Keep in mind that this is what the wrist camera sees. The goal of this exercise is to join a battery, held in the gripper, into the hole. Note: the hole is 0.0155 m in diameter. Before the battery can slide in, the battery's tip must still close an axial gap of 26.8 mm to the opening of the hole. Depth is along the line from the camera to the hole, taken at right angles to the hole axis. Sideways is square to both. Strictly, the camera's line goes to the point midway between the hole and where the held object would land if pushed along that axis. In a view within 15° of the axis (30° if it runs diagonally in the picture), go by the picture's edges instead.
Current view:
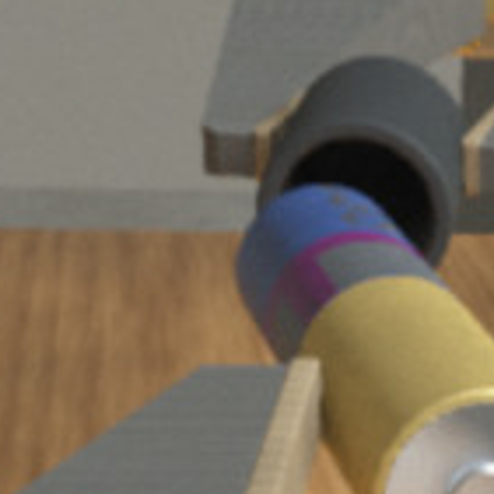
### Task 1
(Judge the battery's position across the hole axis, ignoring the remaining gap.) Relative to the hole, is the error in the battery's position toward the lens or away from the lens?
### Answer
Toward the lens
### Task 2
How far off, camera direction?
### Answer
3.5 mm too close to the camera.
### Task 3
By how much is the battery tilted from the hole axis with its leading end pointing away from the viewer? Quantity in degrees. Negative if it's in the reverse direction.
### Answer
+7
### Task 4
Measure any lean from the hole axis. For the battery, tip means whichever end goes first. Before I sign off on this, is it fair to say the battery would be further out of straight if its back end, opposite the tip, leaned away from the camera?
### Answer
No
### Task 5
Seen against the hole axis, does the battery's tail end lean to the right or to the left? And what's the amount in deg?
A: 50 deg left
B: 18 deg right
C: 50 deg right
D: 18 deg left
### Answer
B
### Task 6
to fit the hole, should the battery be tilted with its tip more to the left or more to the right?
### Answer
right
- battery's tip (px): (317, 264)
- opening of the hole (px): (354, 216)
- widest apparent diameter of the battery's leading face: 167 px
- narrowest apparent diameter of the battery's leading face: 154 px
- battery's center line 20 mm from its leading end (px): (371, 341)
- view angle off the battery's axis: 21 deg
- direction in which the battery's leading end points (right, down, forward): [-0.32, -0.31, 0.90]
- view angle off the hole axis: 18 deg
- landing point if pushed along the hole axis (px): (348, 178)
